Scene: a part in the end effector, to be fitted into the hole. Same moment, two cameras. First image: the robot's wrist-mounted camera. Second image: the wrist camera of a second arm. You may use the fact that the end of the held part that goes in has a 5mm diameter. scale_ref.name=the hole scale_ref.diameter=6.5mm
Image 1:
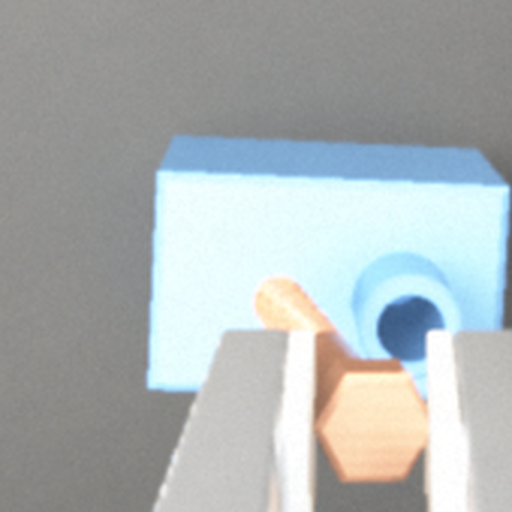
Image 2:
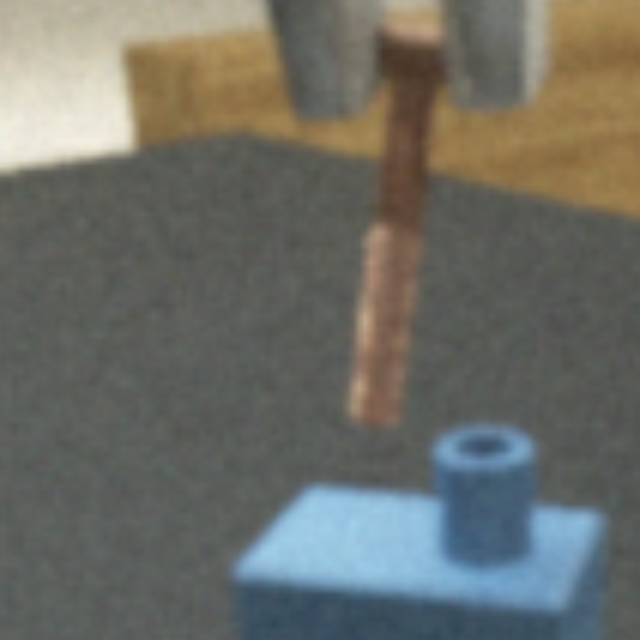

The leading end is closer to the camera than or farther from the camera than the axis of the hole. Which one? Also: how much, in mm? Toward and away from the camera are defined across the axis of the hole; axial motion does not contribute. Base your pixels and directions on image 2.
farther, 6.0 mm

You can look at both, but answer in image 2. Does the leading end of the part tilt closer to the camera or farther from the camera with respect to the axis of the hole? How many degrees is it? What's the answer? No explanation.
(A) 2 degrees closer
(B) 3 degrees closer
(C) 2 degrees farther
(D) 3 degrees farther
D

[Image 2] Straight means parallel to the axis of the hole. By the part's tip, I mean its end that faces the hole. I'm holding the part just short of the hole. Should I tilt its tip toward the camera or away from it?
Toward the camera.

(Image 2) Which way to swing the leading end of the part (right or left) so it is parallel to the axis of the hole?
right

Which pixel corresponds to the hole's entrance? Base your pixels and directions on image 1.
(410, 328)

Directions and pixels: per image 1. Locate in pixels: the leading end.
(278, 300)

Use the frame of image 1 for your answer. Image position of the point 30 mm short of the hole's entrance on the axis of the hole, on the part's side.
(442, 422)

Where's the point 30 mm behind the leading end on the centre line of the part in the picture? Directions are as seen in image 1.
(349, 393)

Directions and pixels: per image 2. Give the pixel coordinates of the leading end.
(374, 416)

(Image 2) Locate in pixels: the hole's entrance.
(483, 446)

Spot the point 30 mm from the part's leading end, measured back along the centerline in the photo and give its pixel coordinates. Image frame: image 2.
(409, 127)

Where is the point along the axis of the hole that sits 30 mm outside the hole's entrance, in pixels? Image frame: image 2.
(477, 143)

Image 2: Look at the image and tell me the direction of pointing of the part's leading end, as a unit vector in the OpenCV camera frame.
[-0.13, 0.87, 0.47]

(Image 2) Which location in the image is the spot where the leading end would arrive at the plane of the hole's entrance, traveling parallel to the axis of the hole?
(375, 429)

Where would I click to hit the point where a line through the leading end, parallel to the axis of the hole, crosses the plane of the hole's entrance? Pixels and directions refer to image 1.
(278, 297)
